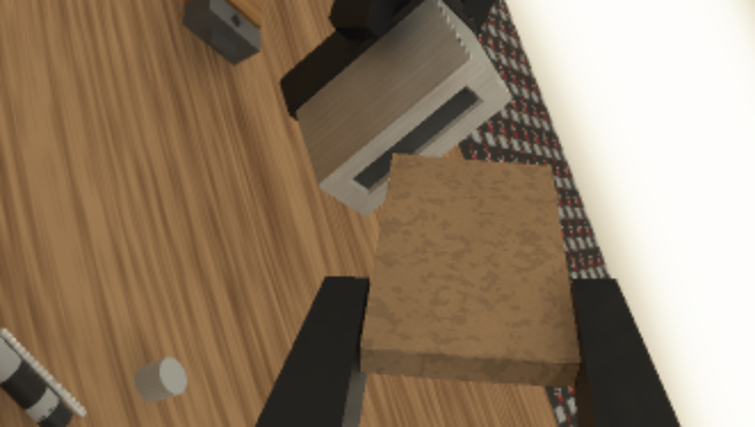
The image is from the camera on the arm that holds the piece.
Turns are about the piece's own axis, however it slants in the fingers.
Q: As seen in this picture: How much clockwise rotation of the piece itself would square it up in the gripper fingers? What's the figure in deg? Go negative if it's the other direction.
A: -5
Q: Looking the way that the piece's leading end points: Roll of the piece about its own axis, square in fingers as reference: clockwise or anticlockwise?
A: clockwise
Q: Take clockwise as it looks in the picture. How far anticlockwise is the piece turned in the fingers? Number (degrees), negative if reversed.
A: -5
